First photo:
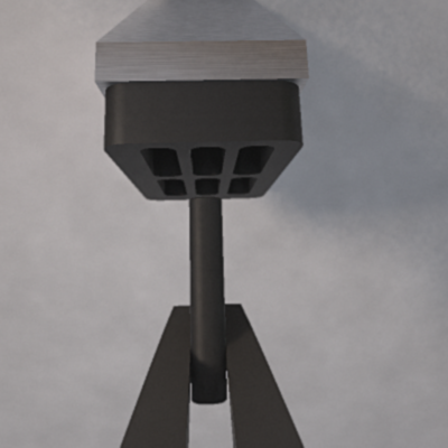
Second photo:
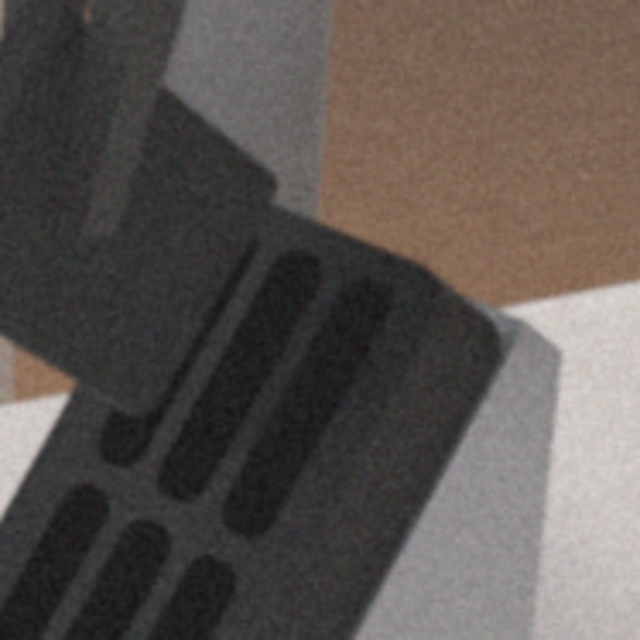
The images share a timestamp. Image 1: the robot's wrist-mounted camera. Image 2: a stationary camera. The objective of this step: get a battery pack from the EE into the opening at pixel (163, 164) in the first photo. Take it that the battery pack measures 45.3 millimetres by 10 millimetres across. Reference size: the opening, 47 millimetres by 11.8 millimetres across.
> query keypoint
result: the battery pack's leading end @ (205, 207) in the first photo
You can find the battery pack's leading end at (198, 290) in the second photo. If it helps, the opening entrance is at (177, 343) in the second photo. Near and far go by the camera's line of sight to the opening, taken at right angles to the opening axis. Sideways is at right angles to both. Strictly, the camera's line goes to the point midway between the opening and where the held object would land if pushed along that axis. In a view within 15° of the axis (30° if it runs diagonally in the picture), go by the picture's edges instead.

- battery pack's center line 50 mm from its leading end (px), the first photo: (208, 364)
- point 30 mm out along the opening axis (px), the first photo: (163, 247)
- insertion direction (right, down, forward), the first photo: [-0.03, -0.98, 0.22]
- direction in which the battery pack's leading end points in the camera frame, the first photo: [-0.03, -0.97, 0.23]
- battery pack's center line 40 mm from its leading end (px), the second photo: (40, 180)
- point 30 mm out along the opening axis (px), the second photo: (67, 274)
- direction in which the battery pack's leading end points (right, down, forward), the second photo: [0.53, 0.40, 0.75]
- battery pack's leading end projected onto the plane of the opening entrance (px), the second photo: (258, 331)
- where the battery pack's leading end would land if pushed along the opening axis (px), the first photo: (204, 158)
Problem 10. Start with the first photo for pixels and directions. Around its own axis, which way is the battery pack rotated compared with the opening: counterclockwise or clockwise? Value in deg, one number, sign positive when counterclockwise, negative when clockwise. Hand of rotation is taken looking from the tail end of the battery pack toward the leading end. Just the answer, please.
0
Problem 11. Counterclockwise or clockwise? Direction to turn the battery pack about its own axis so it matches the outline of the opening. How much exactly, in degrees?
0°
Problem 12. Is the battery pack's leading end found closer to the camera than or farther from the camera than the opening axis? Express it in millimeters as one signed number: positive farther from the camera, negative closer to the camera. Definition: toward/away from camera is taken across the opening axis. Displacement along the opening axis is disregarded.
-8.6
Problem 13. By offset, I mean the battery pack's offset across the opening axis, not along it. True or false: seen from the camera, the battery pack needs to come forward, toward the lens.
False
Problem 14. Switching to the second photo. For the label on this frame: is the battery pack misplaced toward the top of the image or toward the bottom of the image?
Top
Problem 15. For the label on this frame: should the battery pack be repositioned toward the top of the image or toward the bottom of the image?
Bottom
